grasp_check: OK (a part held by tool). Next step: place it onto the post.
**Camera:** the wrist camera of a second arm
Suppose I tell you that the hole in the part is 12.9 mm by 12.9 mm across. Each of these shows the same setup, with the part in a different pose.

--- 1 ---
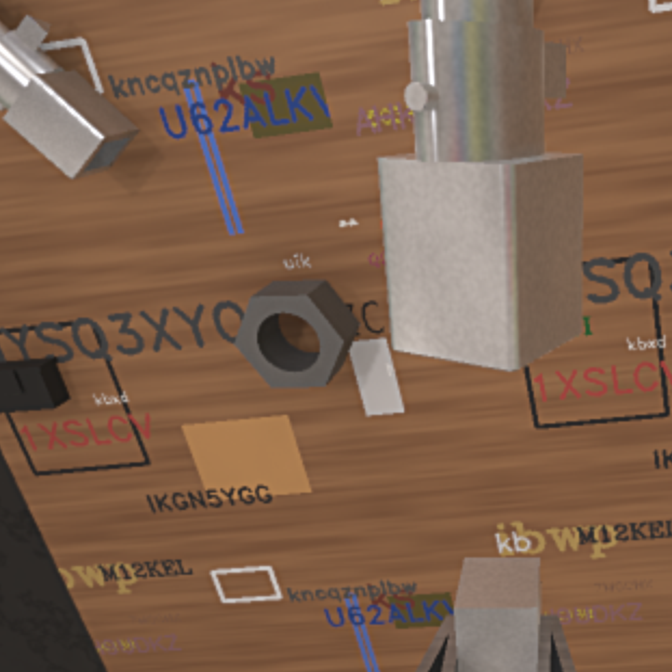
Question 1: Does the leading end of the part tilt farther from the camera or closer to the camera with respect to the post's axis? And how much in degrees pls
3° closer

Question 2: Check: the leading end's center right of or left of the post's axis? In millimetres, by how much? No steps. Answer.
0 mm

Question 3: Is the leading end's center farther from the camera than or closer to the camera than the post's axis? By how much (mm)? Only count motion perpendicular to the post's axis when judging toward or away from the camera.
0 mm

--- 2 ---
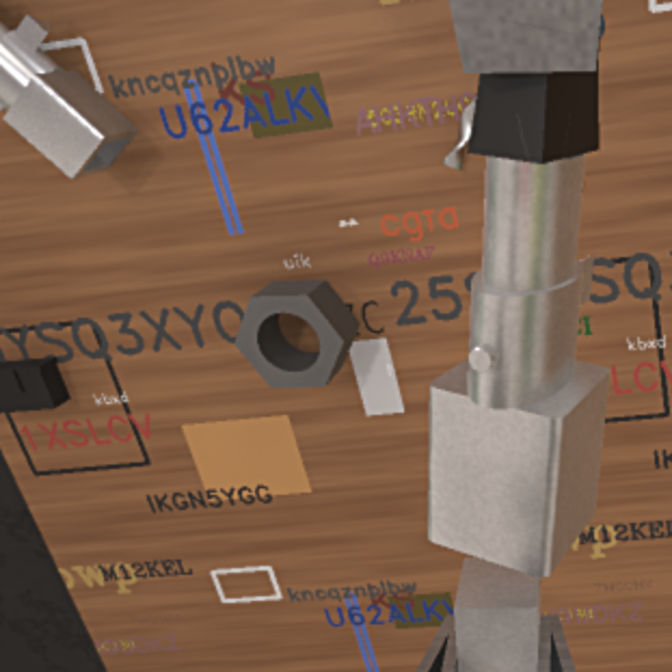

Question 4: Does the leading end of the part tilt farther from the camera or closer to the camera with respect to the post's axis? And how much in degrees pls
1° farther

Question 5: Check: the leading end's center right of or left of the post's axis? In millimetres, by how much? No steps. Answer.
3 mm right
